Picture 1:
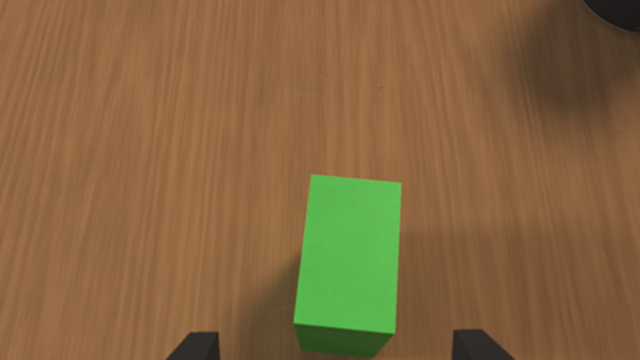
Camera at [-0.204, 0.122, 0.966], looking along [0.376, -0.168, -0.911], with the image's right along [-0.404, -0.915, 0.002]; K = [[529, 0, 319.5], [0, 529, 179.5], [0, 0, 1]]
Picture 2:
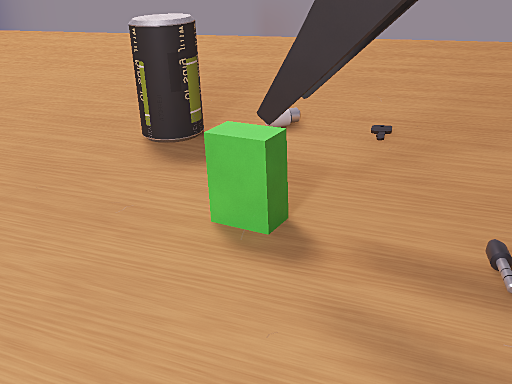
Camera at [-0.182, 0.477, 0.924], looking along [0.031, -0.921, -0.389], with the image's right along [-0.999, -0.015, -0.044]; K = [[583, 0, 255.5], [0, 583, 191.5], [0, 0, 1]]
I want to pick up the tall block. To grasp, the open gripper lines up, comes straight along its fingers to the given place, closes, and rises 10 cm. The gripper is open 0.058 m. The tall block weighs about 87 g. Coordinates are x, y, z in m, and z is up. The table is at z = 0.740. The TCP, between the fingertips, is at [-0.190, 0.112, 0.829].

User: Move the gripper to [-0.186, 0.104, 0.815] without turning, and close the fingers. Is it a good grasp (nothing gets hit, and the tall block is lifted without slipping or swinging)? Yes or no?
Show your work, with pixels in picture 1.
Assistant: Open fingertips: [249, 327] and [457, 325]
Their height above the table: 0.075 m
Way in: clear.
Between the pads: nothing. They close 0.005 m short of it.
Answer: No

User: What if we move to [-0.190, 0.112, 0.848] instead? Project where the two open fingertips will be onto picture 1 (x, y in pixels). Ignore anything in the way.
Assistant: [204, 335] and [473, 332]

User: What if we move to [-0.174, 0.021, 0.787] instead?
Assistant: [461, 213] and [621, 212]

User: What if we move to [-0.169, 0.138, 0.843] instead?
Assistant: [73, 297] and [323, 295]
